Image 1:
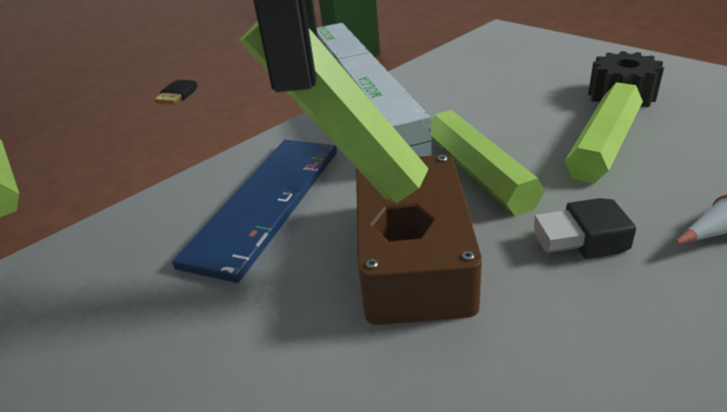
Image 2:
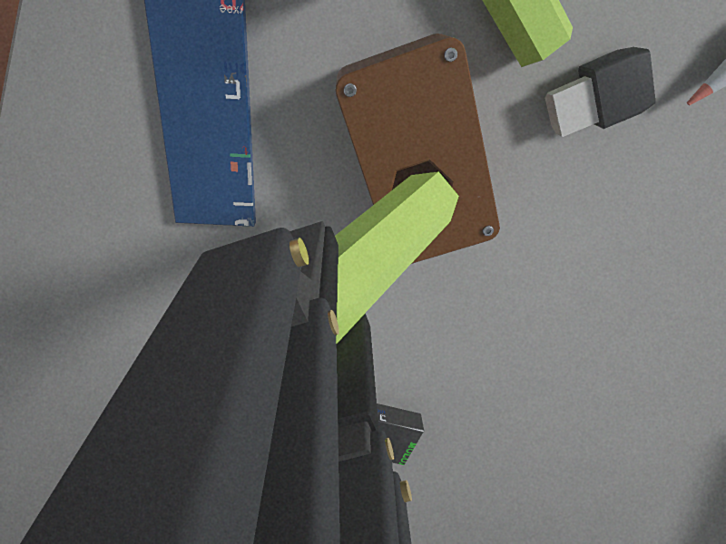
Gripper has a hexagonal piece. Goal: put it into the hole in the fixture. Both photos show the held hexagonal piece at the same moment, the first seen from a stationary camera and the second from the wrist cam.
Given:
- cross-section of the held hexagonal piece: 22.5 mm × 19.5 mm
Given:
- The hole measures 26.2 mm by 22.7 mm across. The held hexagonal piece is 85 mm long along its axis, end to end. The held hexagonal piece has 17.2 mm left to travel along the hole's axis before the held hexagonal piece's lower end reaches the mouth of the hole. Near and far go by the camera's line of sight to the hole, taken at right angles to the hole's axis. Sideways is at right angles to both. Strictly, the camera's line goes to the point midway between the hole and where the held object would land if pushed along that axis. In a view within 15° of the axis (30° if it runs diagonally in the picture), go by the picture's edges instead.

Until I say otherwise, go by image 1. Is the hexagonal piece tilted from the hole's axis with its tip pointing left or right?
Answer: Right

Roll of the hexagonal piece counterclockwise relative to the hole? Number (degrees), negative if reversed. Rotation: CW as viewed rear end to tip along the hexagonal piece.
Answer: 0.0

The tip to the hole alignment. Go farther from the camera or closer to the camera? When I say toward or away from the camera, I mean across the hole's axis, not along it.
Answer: Closer

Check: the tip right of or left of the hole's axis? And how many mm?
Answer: 2.4 mm right

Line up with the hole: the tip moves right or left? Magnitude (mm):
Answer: 2.4 mm left

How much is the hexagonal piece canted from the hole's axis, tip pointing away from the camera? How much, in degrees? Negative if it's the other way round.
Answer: -3.7

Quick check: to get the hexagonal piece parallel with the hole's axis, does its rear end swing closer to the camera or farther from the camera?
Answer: Closer
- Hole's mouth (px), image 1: (402, 221)
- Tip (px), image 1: (406, 183)
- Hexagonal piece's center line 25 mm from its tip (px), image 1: (368, 141)
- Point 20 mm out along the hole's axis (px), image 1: (400, 183)
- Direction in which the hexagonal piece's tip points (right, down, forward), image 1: [0.63, 0.66, 0.40]
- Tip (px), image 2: (430, 198)
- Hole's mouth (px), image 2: (419, 192)
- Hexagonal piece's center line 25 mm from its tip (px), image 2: (399, 227)
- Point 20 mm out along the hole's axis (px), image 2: (427, 211)
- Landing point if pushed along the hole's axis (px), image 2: (423, 183)
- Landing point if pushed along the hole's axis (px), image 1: (408, 216)

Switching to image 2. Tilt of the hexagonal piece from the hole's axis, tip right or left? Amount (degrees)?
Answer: 32.9 degrees right

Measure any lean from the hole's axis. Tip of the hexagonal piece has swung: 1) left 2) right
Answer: 2
